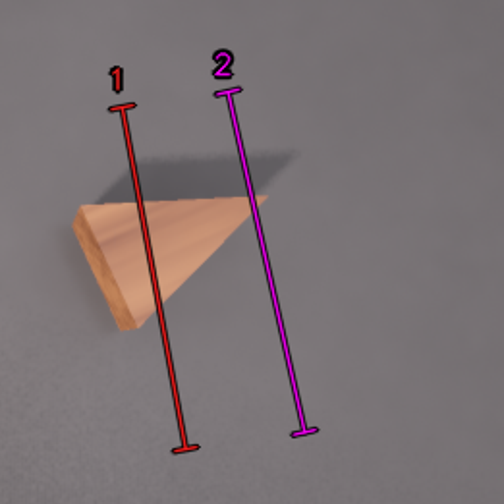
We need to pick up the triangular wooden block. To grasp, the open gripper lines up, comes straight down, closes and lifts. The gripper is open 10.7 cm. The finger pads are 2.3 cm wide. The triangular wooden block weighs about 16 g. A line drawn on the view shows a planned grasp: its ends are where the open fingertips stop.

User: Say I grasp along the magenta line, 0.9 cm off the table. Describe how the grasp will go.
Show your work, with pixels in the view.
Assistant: Open fingertips: [228, 92] and [304, 432]
Way in: clear.
The fingers overlap it by 1.9 cm from their tips.
Width at the pads: 0.5 cm
Once gripped, the pads press on it about 20° from head-on.
Weight: about 16 g
Center of mass: [151, 250], 2.9 cm horizontally from the middle of where it's gripped
The pads can hold that.
Answer: It's held firmly, and lifts cleanly.
